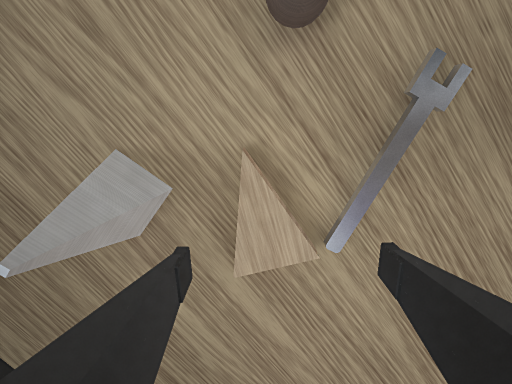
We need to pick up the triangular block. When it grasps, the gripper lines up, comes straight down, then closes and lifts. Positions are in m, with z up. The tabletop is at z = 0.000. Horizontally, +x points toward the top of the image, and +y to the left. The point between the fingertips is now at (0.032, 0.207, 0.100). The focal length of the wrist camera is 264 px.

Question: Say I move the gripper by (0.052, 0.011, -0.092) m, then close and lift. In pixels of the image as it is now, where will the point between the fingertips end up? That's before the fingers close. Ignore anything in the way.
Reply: (260, 130)

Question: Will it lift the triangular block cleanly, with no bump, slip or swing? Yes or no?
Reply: No
